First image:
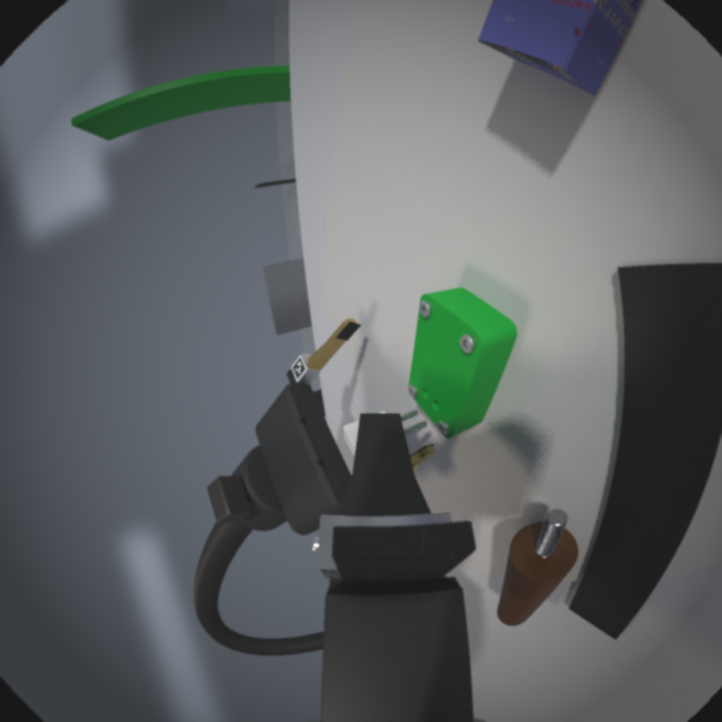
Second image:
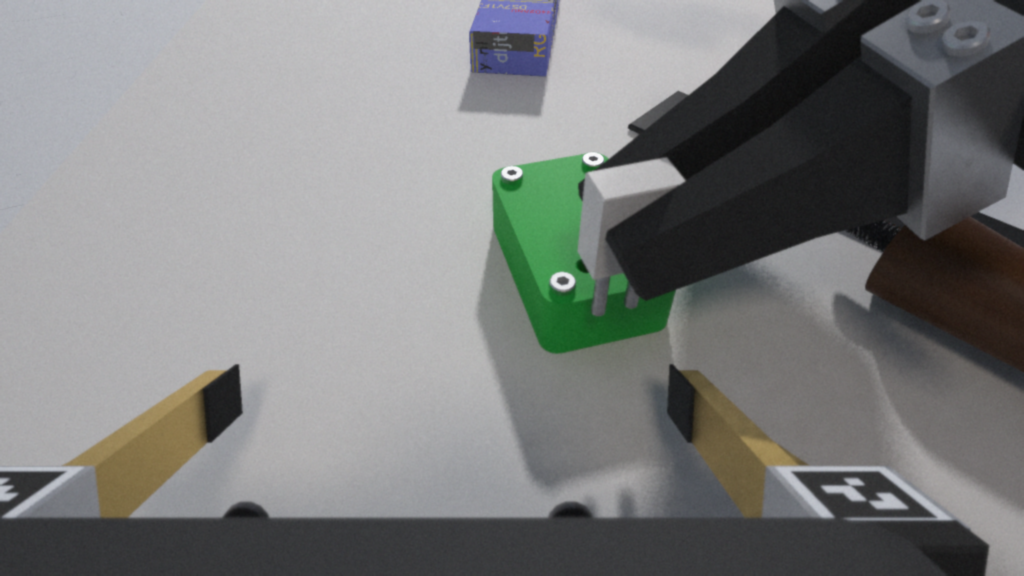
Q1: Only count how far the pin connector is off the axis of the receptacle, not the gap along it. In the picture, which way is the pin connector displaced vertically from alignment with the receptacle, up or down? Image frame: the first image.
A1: Down
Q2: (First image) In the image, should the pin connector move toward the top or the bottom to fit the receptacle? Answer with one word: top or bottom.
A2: top
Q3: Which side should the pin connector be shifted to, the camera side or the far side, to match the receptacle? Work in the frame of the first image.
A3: The camera side, 14 mm.
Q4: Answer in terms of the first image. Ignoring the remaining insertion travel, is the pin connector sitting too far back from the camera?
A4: Yes.
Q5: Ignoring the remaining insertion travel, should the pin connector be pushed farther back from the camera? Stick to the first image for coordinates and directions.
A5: No.
